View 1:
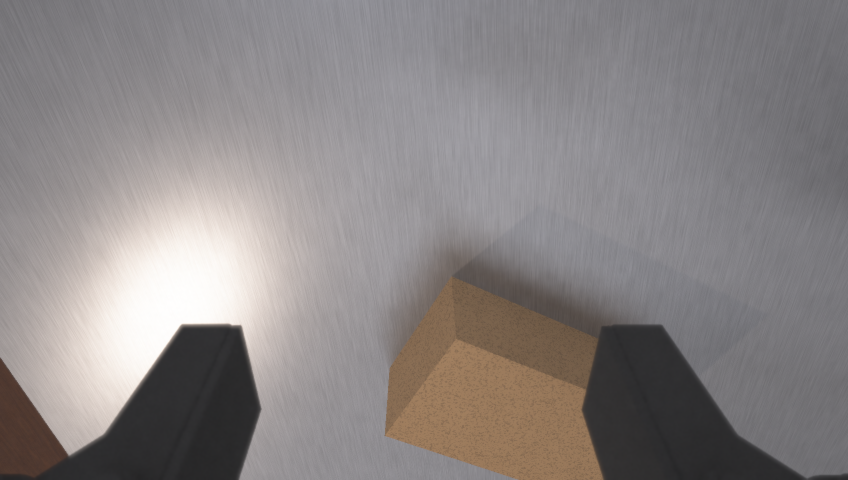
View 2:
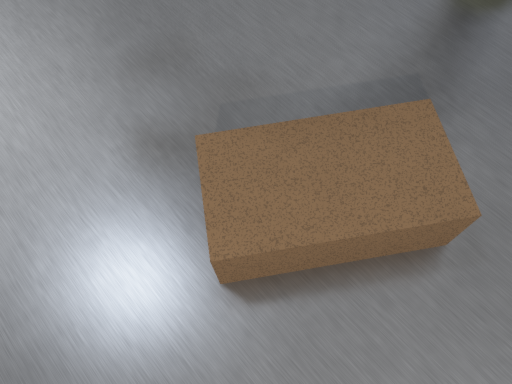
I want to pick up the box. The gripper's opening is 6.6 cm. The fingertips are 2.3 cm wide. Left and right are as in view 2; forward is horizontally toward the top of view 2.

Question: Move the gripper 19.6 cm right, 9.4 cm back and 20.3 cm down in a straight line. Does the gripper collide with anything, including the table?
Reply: Yes.
